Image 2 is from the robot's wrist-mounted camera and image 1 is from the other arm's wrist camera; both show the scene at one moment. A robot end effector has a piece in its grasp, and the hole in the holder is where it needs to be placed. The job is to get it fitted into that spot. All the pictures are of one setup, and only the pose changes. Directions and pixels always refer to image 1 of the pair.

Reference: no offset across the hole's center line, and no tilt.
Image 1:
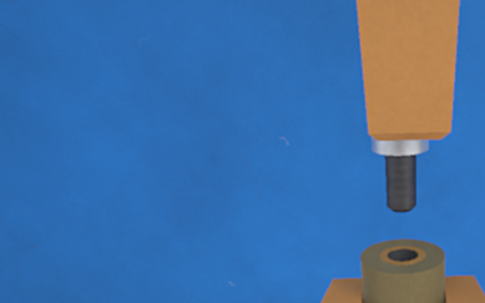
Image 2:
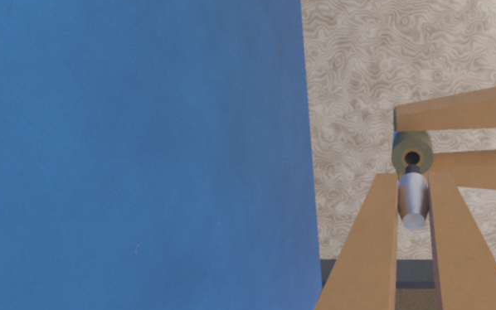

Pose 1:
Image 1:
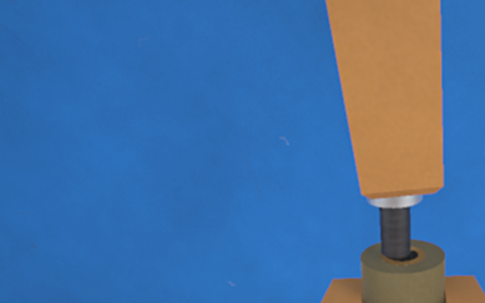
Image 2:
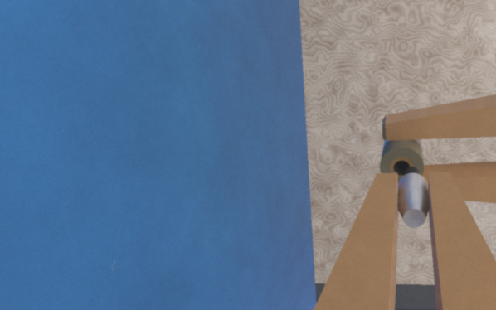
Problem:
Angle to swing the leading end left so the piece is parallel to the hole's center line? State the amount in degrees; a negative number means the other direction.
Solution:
0
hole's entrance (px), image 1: (402, 255)
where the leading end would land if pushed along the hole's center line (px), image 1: (396, 263)
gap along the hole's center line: 2 mm

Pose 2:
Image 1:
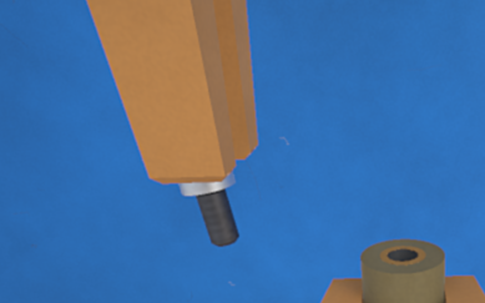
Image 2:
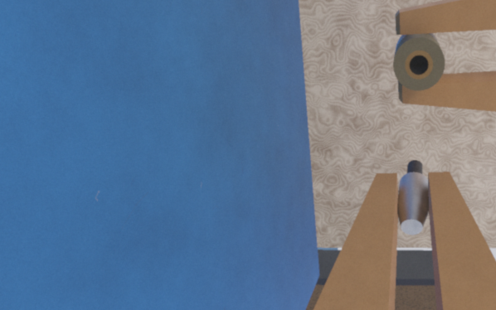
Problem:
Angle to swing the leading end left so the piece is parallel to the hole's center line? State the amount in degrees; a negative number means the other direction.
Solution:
7
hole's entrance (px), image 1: (402, 255)
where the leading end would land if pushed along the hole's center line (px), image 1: (229, 255)
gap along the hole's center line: 3 mm

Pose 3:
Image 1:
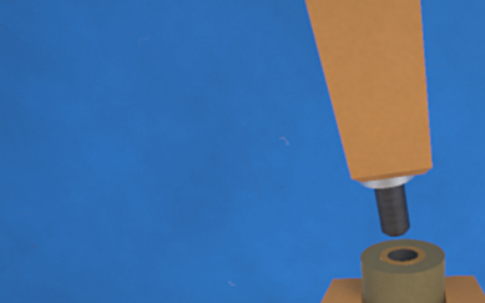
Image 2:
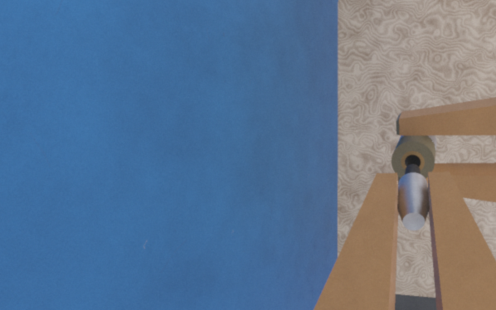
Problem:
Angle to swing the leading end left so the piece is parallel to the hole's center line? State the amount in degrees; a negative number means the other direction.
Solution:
7
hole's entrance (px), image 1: (402, 255)
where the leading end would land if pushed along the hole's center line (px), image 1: (397, 256)
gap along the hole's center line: 5 mm
